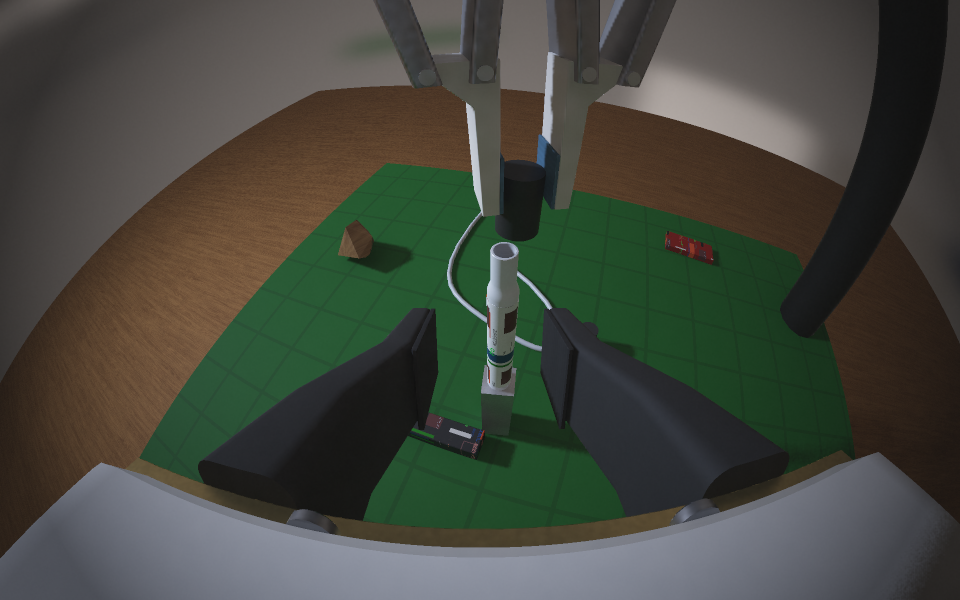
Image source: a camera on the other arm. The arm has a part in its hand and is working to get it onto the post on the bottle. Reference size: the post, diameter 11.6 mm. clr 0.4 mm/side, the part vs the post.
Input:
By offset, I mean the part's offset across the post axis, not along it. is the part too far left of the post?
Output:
no
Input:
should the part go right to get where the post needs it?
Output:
no
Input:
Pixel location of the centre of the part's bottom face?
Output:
[516, 228]
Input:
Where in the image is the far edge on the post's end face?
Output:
[505, 241]
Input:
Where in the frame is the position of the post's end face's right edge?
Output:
[518, 251]
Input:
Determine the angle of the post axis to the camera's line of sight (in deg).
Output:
50 degrees
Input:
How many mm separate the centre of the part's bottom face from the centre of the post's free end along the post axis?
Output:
10.5 mm
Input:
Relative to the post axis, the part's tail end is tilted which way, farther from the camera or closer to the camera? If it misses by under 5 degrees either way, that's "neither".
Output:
neither
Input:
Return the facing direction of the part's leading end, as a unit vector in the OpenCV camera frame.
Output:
[-0.01, 0.68, 0.73]
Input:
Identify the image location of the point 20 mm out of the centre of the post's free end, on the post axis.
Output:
[506, 209]
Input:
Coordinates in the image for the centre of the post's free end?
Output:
[504, 250]
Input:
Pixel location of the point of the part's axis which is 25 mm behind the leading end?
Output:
[521, 171]
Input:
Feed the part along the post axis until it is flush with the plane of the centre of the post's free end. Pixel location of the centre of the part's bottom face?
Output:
[515, 249]
